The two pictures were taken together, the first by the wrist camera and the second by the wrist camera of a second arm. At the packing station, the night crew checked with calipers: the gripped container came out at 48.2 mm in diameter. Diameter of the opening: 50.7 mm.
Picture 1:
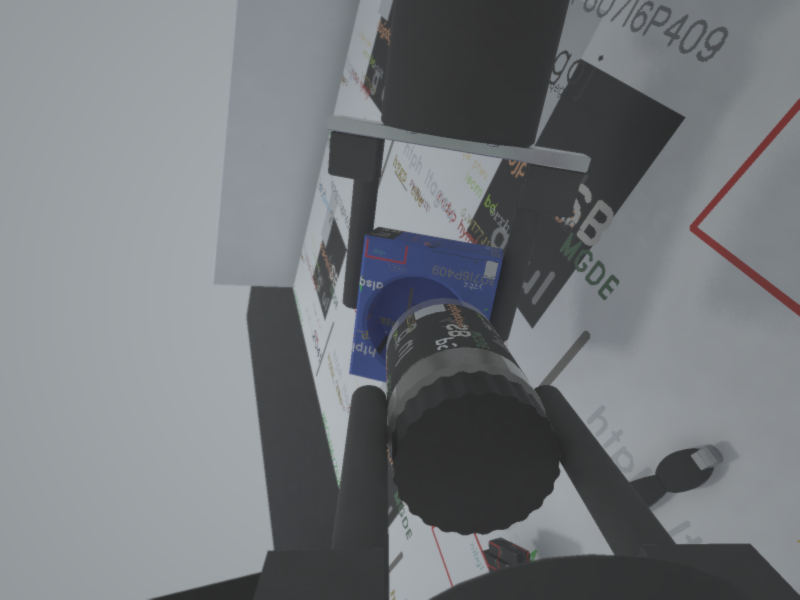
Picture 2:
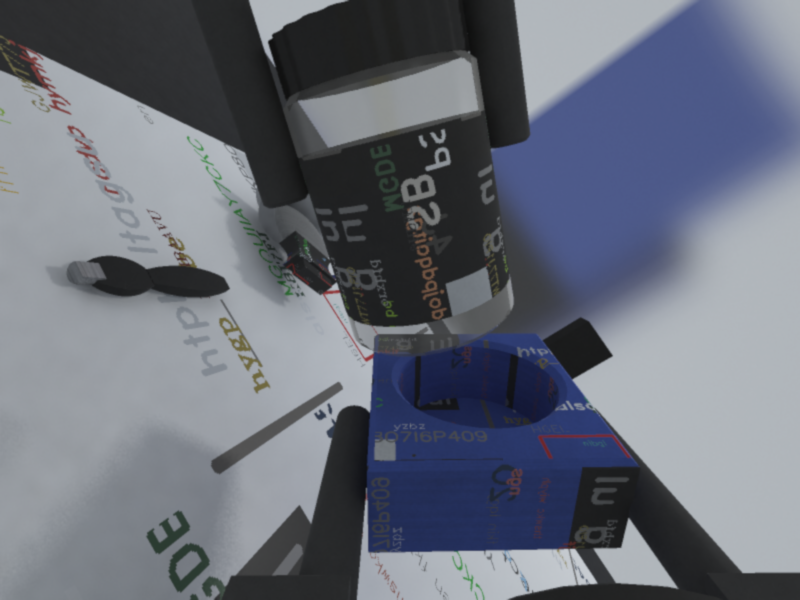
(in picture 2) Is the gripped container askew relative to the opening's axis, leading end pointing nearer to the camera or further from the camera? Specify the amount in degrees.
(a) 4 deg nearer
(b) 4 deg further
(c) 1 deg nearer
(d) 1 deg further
b
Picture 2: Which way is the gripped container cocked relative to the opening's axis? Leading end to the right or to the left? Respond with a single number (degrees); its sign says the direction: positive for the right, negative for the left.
14
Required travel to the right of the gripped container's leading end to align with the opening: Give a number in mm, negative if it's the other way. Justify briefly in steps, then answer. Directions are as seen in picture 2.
Leading end at [432, 317], opening at [476, 375]
Gap along the axis ≈ 20.8 mm
Pushed straight in, it lands at [430, 377]
Its miss has a component of 46.5 px to the left
Scale that way ≈ 3.17 px/mm
Offset = 46.5 / 3.17 = 14.7 mm
Final answer: 14.7
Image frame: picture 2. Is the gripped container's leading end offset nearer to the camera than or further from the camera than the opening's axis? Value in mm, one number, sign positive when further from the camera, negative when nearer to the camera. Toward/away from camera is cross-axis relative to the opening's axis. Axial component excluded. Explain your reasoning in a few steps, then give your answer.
Picture 2: leading end at [432, 317], opening at [476, 375]
Picture 1: leading end at [441, 349], opening at [415, 328]
Let g be the gap along the axis, d the offset away from picture 2's camera, and s the offset to the right in picture 2
s ≈ -14.7 mm
In picture 2 it looks 15.9 mm out along the axis: 0.87 g + 0.49 d + 0.03 s = 15.9
In picture 1 it looks 3.2 mm out along the axis: 0.39 g + 0.91 d + 0.11 s = 3.2
Solving: g = 20.8 mm, d = -3.6 mm
Final answer: -3.6
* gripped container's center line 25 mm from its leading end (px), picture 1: [449, 375]
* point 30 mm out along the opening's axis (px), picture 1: [403, 352]
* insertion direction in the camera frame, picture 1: [0.21, -0.29, 0.93]
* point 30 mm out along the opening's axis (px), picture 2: [484, 286]
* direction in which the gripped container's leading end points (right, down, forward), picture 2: [0.23, 0.90, 0.37]
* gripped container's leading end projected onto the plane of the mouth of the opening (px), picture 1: [446, 332]
